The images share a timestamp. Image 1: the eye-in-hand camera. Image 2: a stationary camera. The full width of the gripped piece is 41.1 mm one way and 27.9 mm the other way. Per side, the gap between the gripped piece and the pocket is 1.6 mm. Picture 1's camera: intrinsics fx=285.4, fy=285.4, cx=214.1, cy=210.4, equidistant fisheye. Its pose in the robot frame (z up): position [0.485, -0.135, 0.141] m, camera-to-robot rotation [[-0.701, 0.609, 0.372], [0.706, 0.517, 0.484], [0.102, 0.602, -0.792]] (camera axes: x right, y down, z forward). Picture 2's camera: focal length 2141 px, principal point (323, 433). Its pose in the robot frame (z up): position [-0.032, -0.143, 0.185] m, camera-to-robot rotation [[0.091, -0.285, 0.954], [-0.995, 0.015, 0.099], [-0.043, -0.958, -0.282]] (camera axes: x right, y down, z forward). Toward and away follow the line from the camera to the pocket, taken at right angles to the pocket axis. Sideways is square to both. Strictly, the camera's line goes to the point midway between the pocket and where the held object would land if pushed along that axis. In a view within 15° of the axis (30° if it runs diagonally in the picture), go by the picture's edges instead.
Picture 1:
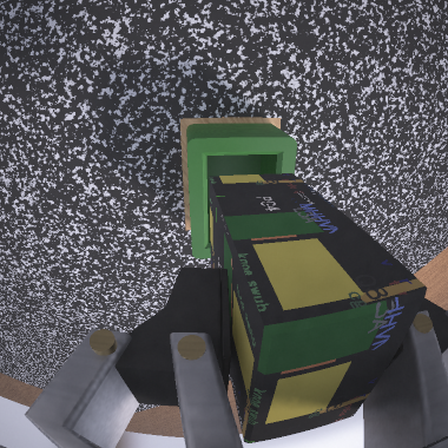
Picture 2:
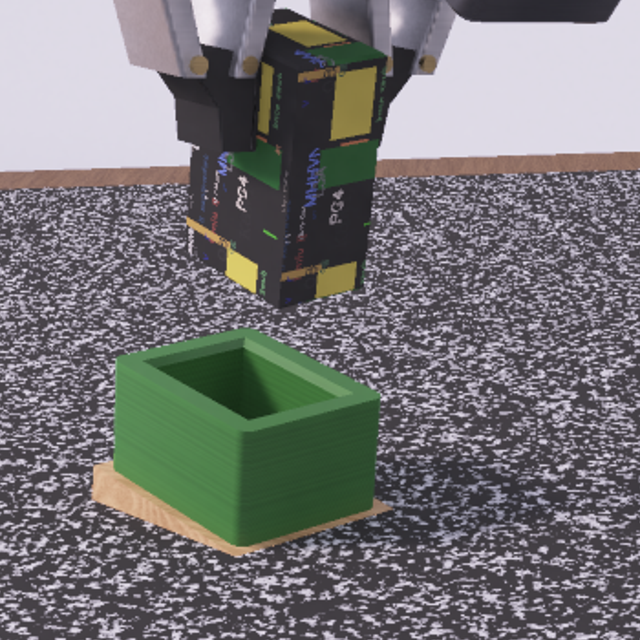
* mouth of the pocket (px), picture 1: (242, 202)
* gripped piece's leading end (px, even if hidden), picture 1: (249, 230)
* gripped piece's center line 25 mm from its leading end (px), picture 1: (270, 271)
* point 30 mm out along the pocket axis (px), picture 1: (257, 239)
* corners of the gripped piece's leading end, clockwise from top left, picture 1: (211, 178), (288, 175), (279, 271), (213, 278)
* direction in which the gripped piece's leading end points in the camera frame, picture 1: [-0.12, -0.40, 0.91]
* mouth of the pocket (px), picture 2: (246, 376)
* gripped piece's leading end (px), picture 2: (273, 271)
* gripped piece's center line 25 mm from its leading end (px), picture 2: (280, 182)
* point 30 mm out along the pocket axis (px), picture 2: (251, 271)
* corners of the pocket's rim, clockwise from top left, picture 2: (152, 361), (243, 340), (343, 392), (250, 416)
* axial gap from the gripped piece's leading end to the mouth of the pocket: 0.031 m
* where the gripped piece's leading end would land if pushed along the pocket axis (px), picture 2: (267, 380)
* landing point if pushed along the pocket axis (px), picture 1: (235, 193)
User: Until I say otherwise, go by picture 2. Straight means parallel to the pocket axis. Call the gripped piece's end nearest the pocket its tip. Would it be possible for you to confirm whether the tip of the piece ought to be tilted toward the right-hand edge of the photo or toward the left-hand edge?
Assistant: It ought to be tilted toward the right-hand edge.
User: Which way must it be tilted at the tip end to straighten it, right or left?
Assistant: right
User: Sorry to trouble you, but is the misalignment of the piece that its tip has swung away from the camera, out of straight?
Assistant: Yes
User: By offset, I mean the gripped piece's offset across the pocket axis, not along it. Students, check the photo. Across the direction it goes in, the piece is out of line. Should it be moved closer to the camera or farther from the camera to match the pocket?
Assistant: Farther
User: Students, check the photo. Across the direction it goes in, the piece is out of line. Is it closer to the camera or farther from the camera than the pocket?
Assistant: Closer
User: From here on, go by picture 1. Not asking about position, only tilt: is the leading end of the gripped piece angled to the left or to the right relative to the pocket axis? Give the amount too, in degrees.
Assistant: left, 3 deg
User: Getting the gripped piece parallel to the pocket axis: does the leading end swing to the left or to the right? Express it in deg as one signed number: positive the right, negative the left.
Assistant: 3
